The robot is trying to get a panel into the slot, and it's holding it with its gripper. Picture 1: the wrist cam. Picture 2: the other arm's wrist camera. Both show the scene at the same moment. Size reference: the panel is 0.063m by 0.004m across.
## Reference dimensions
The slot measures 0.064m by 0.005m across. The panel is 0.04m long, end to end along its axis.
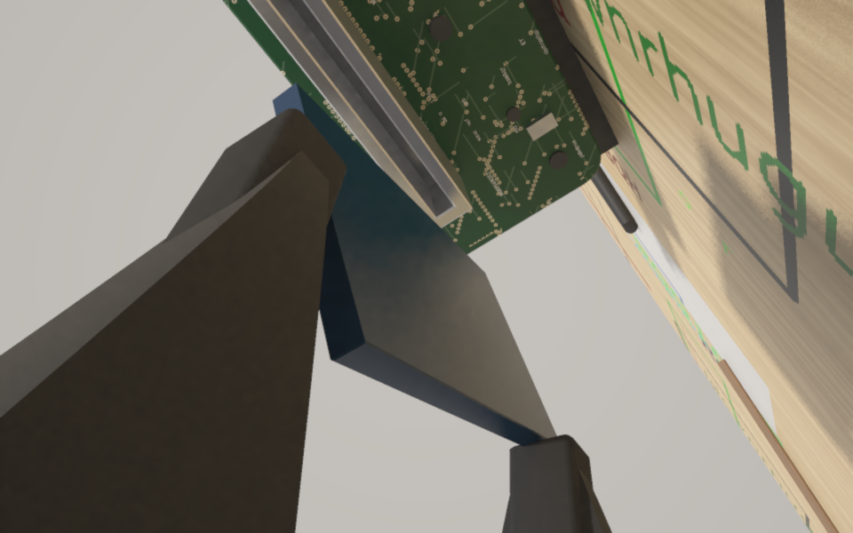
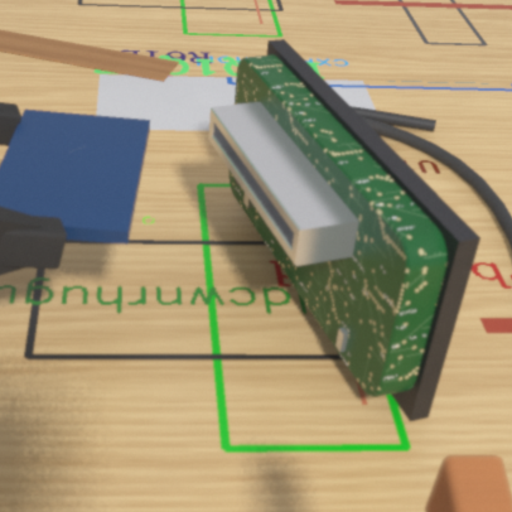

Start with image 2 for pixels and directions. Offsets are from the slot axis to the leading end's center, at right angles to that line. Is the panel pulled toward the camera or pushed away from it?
pushed
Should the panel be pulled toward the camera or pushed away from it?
pulled
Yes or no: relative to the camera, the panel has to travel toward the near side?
Yes
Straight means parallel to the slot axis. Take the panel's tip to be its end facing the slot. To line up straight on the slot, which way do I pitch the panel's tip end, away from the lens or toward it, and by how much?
Away from the lens, 18°
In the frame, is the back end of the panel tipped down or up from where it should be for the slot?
up
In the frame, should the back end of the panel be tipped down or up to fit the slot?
down
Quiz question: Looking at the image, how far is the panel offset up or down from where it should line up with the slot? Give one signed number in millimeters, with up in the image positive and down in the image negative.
+5.1 mm
